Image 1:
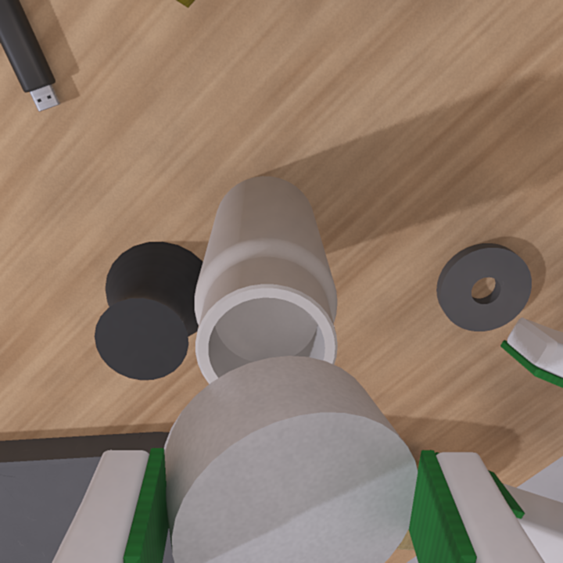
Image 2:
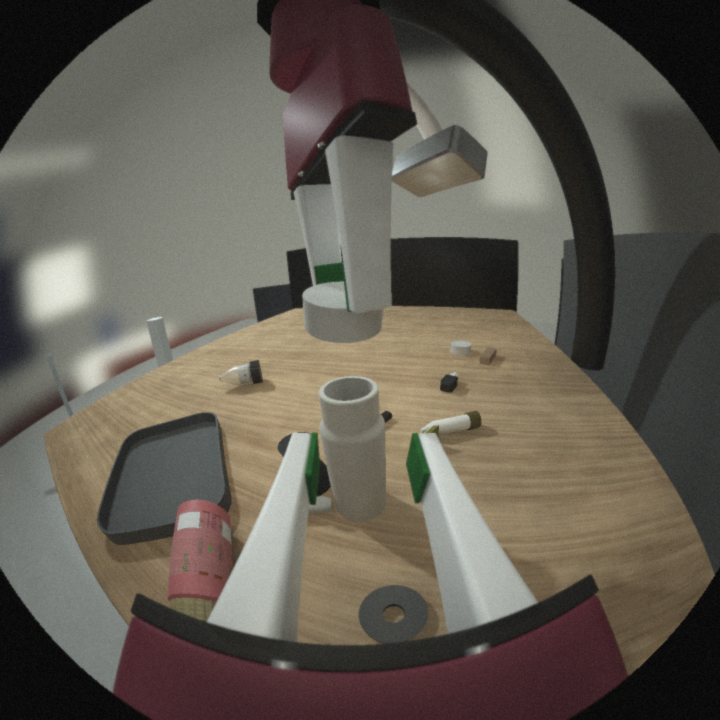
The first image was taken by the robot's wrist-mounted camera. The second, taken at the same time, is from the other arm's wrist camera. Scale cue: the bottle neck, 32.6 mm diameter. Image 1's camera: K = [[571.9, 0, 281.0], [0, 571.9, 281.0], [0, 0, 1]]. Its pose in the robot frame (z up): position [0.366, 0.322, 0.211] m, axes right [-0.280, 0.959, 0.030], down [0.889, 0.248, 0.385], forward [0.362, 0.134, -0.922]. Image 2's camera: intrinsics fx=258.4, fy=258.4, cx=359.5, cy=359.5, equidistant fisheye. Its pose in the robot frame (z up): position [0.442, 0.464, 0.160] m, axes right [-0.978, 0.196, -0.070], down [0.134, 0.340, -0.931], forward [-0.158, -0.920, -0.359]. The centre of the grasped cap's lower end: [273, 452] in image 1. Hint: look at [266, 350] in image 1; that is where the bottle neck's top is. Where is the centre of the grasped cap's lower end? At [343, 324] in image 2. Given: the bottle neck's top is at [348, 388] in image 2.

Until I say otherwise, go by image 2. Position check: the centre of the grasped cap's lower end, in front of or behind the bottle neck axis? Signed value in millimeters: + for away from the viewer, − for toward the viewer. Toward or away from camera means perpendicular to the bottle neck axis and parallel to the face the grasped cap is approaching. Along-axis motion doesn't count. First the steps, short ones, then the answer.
Image 2: leading end at [343, 324], bottle neck at [348, 388]
Image 1: leading end at [273, 452], bottle neck at [266, 350]
Let g be the gap along the axis, d the offset away from image 2's camera, and s the offset to the right in image 2
s ≈ 0.6 mm
In image 2 it looks 31.1 mm out along the axis: 0.89 g + 0.45 d = 31.1
In image 1 it looks 1.0 mm across the axis (right is positive): -0.92 d + 0.39 s = 1.0
Solving: g = 35.4 mm, d = -0.8 mm
Final answer: -0.8
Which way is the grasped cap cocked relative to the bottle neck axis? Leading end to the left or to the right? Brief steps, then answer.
Leading end at [343, 324]
10 mm back along its center line: [343, 305]
If it were straight, that would be at [341, 303]
The difference has a component of 2.0 px to the right
At about 2.11 px/mm, that's 2.0 / 2.11 = 0.9 mm
Its tail end leans asin(0.9 / 10) = 5° that way, so its leading end points to the left
Final answer: left
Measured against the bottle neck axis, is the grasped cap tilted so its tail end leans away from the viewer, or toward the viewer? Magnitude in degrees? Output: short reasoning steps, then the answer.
If it were straight, the grasped cap would be seen about 77° from end-on
It's seen about 64° from end-on
Its tail end leans 77 - 64 = 13° toward the viewer, so its leading end points away from the viewer
Final answer: 13° toward
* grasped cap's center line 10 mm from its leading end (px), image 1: [290, 493]
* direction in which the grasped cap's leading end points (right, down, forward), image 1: [-0.27, -0.37, 0.89]
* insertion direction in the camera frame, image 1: [-0.03, -0.39, 0.92]
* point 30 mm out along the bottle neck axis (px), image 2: [343, 334]
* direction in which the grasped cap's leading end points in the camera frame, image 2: [-0.04, 0.83, 0.55]
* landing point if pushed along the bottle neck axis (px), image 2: [349, 388]
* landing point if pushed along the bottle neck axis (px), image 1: [271, 350]
